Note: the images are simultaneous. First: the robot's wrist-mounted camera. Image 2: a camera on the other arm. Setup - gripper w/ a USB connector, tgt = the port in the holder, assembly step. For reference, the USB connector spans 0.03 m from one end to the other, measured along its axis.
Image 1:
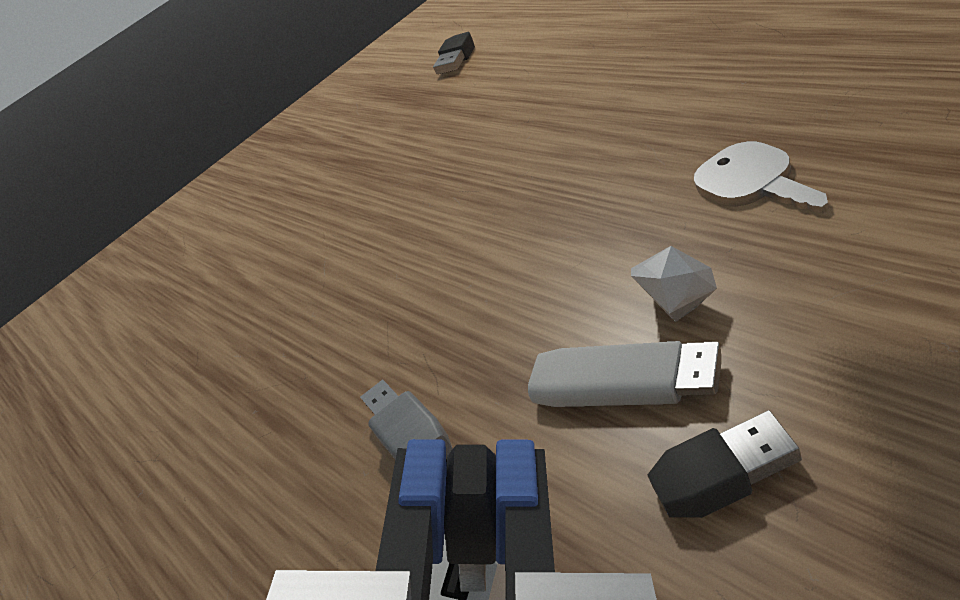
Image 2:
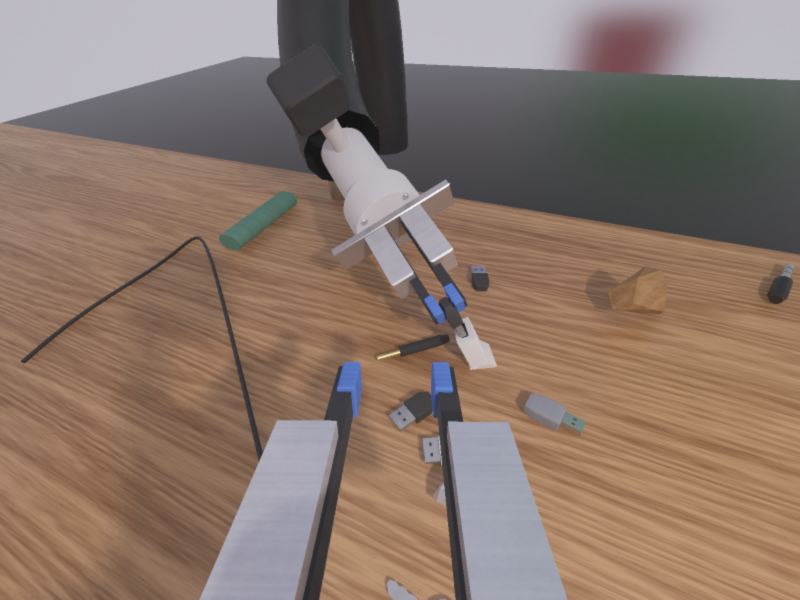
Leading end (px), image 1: [473, 560]
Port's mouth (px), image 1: [462, 566]
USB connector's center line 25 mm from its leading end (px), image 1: [470, 485]
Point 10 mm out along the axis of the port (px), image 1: [460, 539]
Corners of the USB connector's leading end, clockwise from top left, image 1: [462, 530], [486, 530], [485, 592], [460, 592]
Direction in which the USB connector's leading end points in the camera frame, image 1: [0.01, 0.70, 0.71]
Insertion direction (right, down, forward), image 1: [0.01, 0.70, 0.71]
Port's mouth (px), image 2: [463, 330]
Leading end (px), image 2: [459, 331]
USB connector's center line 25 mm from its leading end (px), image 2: [447, 307]
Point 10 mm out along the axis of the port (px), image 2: [458, 321]
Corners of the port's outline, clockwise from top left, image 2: [457, 325], [464, 322], [468, 335], [461, 338]
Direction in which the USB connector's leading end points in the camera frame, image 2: [0.42, 0.64, 0.64]
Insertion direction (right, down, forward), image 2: [0.42, 0.64, 0.64]
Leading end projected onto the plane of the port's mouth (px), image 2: [460, 332]
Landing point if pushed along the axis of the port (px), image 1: [474, 564]

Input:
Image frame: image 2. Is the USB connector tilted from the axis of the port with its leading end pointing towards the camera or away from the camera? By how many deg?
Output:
0 degrees

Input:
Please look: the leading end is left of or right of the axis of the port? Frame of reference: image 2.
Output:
Left

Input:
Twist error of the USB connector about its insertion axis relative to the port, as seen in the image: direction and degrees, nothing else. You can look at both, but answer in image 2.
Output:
counterclockwise 13°

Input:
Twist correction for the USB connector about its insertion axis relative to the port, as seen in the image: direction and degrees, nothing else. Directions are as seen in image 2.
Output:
clockwise 13°

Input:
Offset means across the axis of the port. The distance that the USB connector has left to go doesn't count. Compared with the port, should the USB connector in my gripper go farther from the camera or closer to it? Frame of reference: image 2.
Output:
It should go farther from the camera.

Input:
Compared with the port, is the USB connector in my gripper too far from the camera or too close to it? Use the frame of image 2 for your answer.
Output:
It's too close to the camera.
